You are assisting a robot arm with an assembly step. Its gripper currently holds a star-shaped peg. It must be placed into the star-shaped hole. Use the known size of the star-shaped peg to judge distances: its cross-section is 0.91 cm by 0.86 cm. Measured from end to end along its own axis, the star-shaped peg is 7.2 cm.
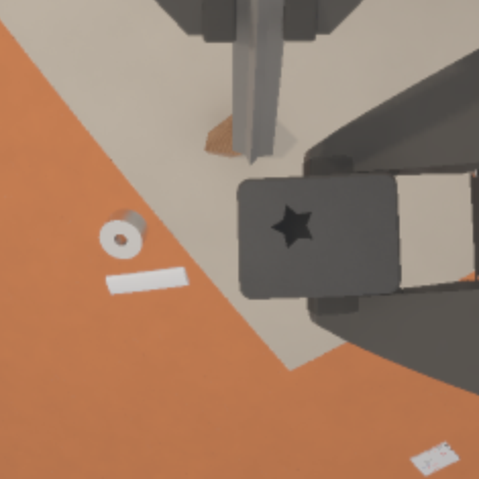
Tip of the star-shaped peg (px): [253, 147]
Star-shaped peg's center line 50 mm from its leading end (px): [260, 5]
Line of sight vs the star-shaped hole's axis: 1°
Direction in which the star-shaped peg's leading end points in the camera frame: [0.05, 0.57, 0.82]
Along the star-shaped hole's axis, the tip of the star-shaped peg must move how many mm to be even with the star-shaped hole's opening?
Can't tell exactly when looking along the axis: roughly 1 to 19 mm. A side view would settle it.
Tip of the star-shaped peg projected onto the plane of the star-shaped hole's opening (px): [254, 150]
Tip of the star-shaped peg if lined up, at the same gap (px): [294, 225]
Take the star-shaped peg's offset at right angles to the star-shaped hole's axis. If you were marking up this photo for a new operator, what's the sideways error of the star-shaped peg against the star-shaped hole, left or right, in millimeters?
Left, 9 mm
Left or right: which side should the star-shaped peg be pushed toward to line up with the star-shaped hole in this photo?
right
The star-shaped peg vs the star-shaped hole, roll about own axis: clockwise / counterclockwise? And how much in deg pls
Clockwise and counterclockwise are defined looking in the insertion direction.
Counterclockwise, 8°
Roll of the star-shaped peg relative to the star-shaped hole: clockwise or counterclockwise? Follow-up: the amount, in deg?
Counterclockwise, 8°
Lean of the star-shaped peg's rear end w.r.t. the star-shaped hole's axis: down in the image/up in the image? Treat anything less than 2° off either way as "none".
Up
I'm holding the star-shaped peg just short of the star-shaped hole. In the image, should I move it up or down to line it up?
down
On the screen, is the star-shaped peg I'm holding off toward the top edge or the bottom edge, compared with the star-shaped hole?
top
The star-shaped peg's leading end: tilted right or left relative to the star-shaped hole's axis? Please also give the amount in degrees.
Left, 5°
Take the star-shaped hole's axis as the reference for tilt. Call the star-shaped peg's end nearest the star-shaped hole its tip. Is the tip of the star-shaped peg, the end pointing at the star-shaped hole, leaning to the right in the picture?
No
